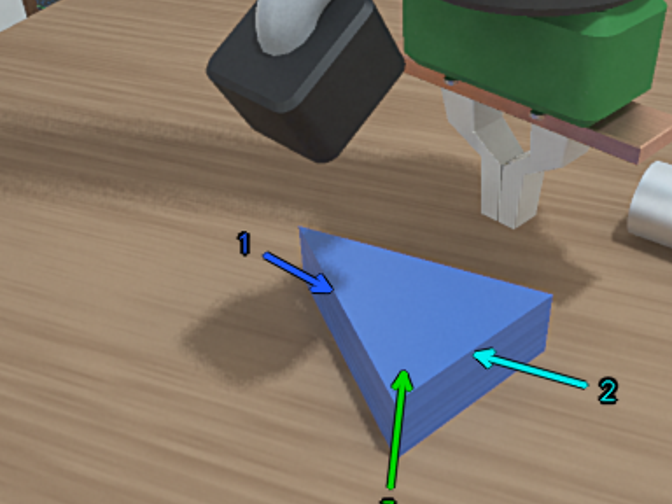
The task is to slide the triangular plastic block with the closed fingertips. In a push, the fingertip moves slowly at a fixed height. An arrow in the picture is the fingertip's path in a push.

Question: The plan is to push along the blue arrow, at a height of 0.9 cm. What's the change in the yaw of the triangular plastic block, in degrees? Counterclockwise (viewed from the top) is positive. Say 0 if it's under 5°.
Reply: -14
